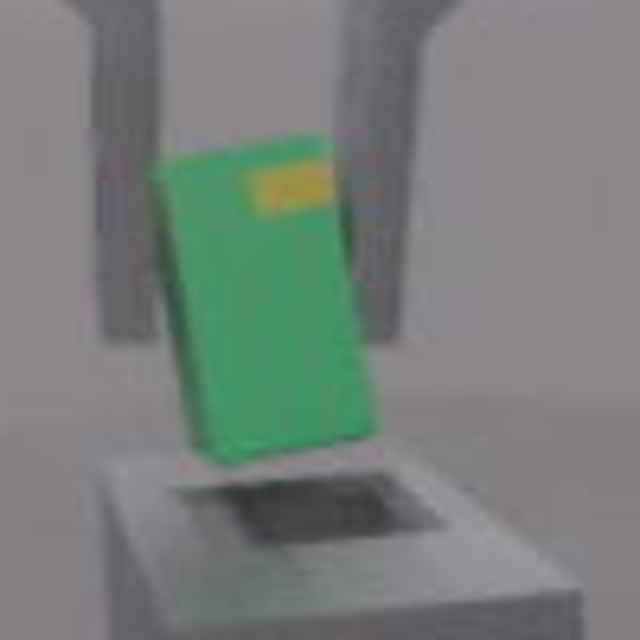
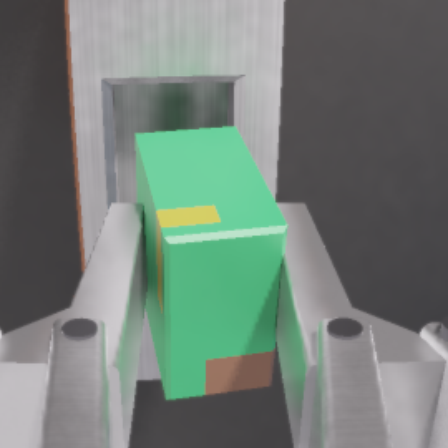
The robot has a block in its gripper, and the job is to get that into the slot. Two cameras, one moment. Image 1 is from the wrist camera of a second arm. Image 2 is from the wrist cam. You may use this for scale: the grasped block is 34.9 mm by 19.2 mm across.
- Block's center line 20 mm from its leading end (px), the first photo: (250, 284)

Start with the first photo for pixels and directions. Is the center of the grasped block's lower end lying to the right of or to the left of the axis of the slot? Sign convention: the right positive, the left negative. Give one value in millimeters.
-1.9

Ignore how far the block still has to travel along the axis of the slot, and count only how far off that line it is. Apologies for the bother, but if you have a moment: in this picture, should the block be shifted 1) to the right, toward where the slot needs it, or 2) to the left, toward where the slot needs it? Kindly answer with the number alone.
1
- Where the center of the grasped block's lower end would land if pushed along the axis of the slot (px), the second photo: (182, 190)
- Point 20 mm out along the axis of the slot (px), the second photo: (180, 223)
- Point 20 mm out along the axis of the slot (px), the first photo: (291, 343)
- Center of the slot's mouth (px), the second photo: (174, 178)

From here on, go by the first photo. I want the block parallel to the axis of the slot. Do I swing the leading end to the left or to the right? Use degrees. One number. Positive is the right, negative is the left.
-7

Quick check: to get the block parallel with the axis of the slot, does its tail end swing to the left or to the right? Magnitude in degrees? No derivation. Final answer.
7° right
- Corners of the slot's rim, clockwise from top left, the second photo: (111, 87), (235, 84), (231, 260), (120, 264)
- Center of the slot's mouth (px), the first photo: (300, 508)

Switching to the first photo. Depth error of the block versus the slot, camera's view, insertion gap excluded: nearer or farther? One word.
farther

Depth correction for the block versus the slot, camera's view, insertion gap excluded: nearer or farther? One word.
nearer
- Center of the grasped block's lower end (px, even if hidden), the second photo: (184, 206)
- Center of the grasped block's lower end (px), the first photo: (281, 446)
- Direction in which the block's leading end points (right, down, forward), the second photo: [-0.19, -0.54, 0.82]

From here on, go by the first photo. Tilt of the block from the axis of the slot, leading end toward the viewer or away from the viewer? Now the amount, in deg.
5° toward
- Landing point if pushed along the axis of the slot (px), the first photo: (284, 505)
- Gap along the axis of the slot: 7.2 mm

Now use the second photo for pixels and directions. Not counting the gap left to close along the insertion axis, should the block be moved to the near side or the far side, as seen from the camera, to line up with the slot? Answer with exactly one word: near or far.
near
